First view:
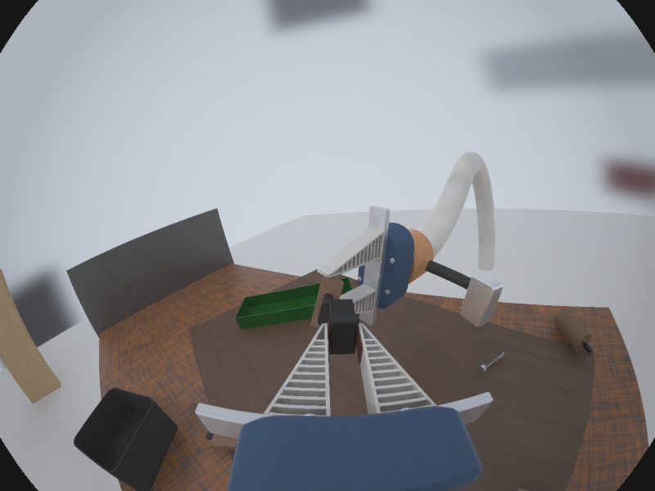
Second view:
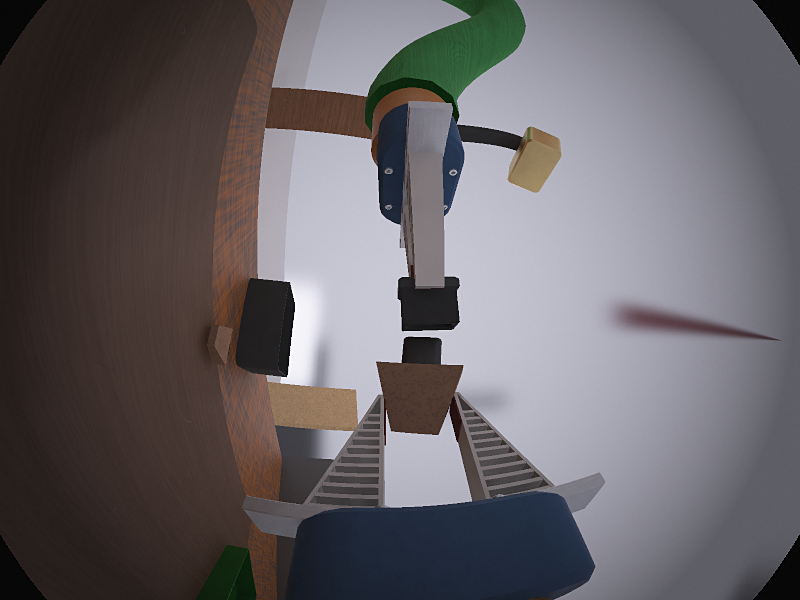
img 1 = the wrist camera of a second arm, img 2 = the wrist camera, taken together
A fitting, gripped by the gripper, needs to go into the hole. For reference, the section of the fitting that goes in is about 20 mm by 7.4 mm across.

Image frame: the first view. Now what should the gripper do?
Tilt the fitting's back end 5° left and 8° to the near side, pivoting on its tip. Turn it 12° clockwise, as seen from its back end. Shift the fitting 11 mm right and 2 mm to the near side. Then guide it straight in.
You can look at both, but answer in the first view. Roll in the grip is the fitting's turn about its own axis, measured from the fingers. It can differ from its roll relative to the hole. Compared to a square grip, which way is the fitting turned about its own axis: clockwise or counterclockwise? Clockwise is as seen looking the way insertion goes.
counterclockwise
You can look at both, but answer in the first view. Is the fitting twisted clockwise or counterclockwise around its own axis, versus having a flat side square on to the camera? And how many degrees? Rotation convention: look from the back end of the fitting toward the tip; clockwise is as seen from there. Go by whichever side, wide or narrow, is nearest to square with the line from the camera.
counterclockwise, 4°
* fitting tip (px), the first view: [324, 314]
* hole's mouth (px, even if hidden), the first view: [340, 315]
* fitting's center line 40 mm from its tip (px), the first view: [328, 291]
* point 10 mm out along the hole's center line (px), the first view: [339, 306]
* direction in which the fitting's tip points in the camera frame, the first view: [-0.08, 0.22, -0.97]
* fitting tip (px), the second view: [422, 339]
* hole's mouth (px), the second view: [429, 327]
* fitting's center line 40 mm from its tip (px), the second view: [416, 416]
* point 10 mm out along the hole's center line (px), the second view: [431, 347]
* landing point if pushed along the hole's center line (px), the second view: [422, 332]
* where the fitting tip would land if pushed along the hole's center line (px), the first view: [324, 318]
